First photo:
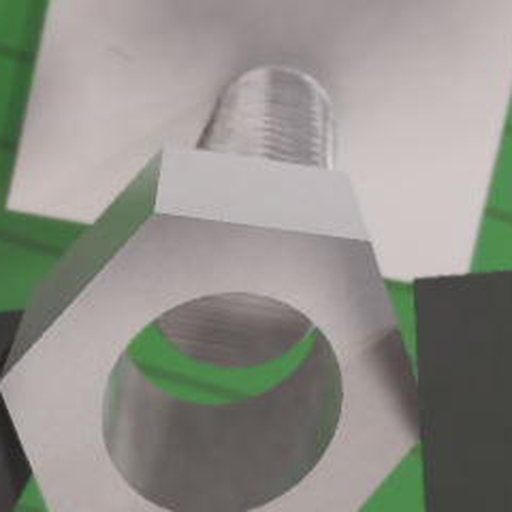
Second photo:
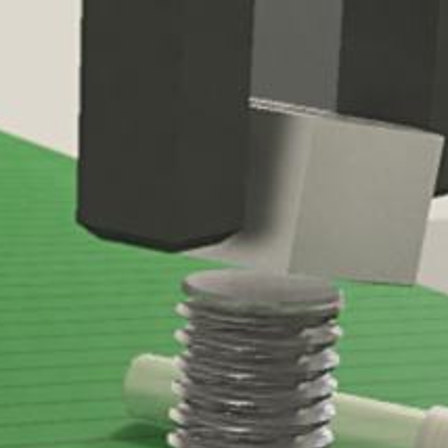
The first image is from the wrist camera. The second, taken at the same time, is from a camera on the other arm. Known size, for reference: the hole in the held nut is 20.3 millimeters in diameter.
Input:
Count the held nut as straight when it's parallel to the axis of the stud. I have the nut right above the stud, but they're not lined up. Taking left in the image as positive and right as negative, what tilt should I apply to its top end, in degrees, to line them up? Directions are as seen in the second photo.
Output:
5°
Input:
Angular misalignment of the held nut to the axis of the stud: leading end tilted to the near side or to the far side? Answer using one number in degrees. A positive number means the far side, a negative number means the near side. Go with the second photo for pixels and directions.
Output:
-4
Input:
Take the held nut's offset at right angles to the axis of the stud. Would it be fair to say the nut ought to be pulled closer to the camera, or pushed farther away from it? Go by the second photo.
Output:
pushed
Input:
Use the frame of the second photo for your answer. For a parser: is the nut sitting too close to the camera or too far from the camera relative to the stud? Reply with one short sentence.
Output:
It is too close to the camera.
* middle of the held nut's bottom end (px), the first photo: [223, 309]
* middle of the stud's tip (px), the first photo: [236, 284]
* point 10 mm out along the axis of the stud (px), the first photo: [225, 331]
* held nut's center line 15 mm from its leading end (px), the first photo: [224, 392]
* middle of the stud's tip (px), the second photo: [262, 284]
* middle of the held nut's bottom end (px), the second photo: [265, 255]
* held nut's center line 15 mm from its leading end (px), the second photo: [288, 126]
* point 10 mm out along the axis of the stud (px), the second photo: [269, 199]
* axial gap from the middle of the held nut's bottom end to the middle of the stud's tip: 4 mm
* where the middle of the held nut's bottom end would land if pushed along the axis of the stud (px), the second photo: [262, 286]
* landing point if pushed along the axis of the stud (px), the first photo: [228, 292]
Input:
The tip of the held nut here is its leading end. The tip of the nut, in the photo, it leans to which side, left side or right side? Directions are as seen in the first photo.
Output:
left
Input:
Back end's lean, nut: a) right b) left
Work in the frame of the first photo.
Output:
a
